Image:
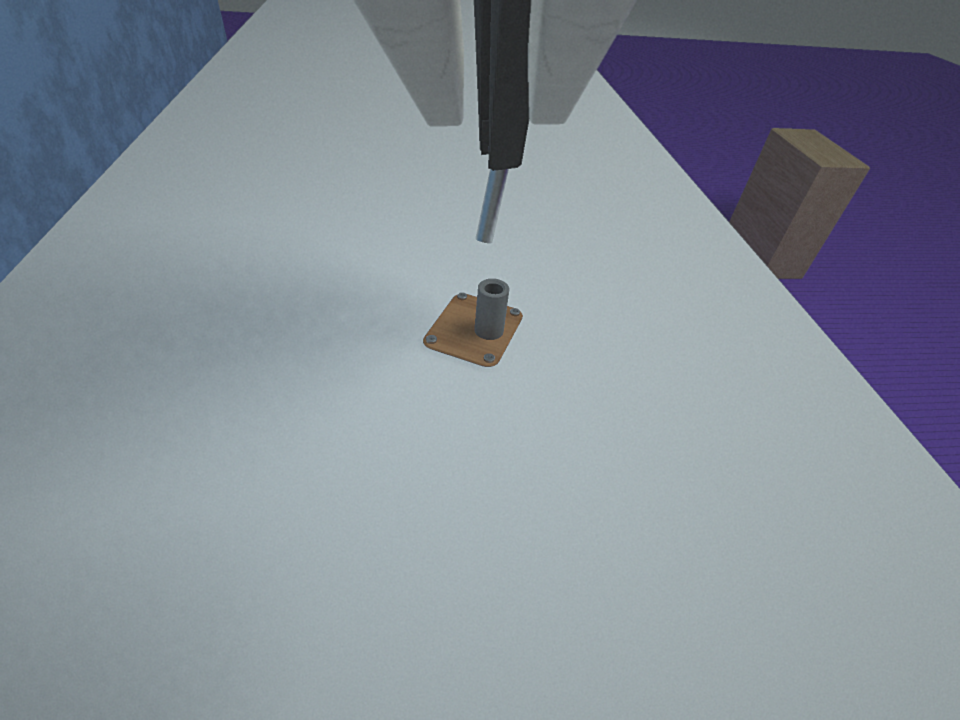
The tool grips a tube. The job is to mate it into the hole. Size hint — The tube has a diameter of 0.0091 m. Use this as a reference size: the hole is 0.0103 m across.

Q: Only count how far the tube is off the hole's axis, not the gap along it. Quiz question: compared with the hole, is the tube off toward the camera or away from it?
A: Away from it

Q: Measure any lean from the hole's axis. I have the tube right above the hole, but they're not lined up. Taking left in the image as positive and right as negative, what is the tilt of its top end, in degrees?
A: -7°

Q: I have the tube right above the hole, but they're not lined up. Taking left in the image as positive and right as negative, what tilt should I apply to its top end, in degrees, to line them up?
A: 7°

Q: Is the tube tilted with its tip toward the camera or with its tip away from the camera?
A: It's tilted 17° with its tip toward the camera.

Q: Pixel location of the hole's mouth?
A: (493, 287)

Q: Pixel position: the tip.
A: (483, 240)

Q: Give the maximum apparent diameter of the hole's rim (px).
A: 19 px

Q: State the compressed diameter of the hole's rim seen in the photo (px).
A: 11 px

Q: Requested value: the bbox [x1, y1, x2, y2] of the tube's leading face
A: [475, 237, 492, 243]

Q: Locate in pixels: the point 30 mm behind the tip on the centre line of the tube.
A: (496, 180)

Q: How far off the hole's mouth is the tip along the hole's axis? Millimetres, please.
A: 26 mm

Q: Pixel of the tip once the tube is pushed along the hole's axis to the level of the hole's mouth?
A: (480, 281)

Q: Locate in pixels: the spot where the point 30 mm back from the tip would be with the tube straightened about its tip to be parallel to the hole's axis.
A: (488, 184)

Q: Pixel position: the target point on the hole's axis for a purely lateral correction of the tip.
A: (498, 246)
